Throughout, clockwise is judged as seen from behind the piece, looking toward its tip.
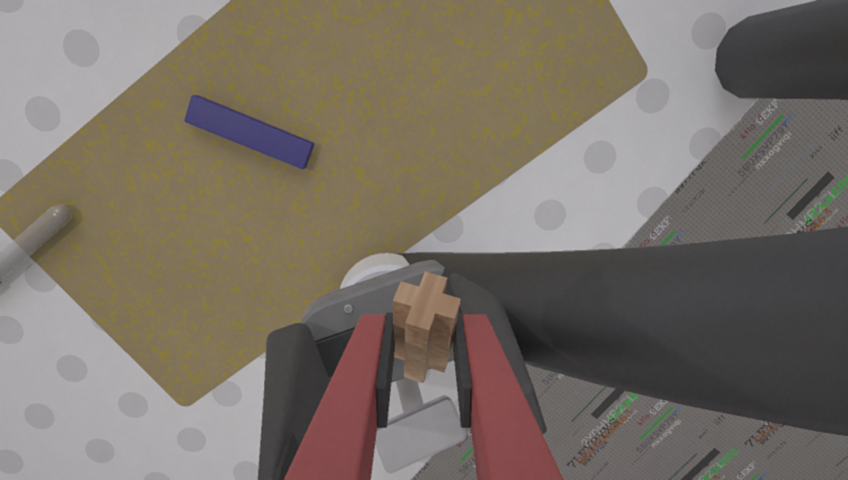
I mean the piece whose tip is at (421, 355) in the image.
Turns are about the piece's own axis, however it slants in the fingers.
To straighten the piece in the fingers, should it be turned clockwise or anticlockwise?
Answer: anticlockwise

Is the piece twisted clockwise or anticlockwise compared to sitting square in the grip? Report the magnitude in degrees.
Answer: clockwise, 18°
